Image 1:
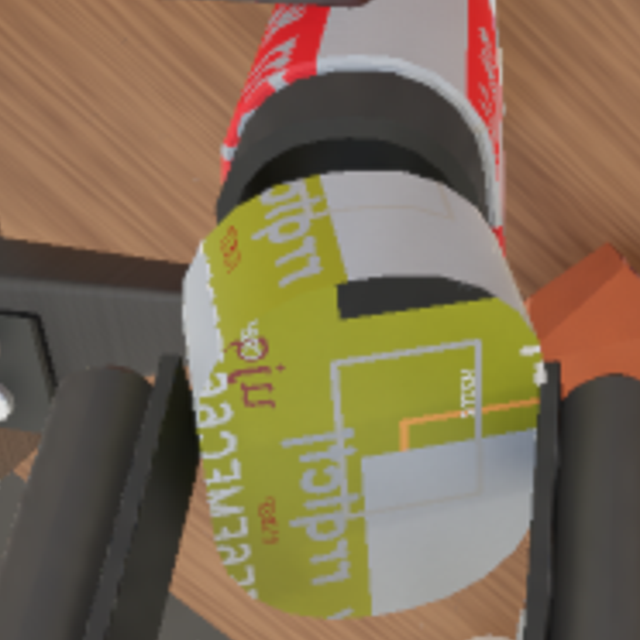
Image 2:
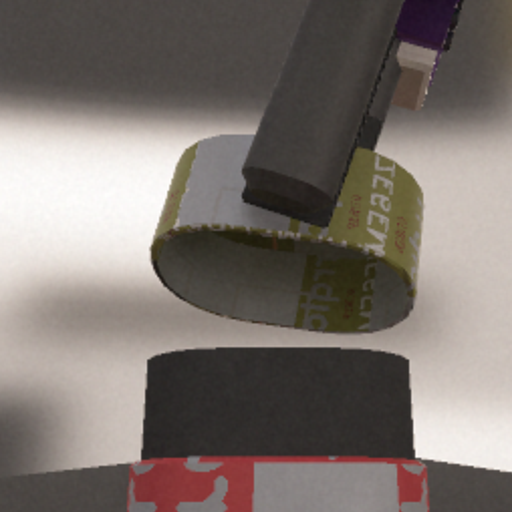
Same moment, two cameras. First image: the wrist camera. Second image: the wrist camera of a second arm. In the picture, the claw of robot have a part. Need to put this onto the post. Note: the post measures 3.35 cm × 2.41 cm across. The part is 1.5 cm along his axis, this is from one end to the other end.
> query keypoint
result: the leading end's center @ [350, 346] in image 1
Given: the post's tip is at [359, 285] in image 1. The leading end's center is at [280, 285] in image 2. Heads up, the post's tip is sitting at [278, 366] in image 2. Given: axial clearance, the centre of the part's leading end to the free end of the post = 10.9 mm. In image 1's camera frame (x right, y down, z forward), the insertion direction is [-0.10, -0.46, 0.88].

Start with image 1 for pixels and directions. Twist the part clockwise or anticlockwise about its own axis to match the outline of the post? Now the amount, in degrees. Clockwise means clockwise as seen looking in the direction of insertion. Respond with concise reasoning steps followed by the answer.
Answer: Across its leading end, its midline runs from [190, 369] to [502, 323]
Matched to the post, that would run from [192, 377] to [501, 315]
So it's rolled about 4° clockwise
=> Anticlockwise, 4 degrees

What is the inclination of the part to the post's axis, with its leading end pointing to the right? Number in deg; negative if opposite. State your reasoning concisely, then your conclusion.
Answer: Leading end at [350, 346]
10 mm back along its center line: [370, 420]
If it were straight, that would be at [341, 407]
The difference has a component of 30.4 px to the right
At about 12.48 px/mm, that's 30.4 / 12.48 = 2.4 mm
Its rear end leans asin(2.4 / 10) = 14° that way, so its leading end points to the left
=> -14

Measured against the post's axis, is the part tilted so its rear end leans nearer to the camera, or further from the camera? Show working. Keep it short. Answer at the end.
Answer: Leading end at [350, 346]
10 mm back along its center line: [370, 420]
If it were straight, that would be at [341, 407]
The difference has a component of 12.2 px further from the camera
At about 10.36 px/mm, that's 12.2 / 10.36 = 1.2 mm
Its rear end leans asin(1.2 / 10) = 7° that way, so its leading end points nearer to the camera
=> Further

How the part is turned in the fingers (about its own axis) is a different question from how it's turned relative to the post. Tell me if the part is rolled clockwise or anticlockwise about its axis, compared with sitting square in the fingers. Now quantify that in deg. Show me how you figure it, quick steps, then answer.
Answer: Across its leading end, its midline runs from [190, 369] to [502, 323]
Square in the fingers, that would run from [191, 373] to [502, 319]
So it's rolled about 2° clockwise
=> Clockwise, 2 degrees
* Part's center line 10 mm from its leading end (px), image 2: [292, 224]
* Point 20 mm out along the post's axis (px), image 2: [278, 222]
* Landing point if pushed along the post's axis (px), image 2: [280, 366]
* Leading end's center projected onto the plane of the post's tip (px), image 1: [359, 287]

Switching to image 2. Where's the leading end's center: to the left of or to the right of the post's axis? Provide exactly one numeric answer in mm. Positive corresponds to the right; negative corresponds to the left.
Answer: 0.3
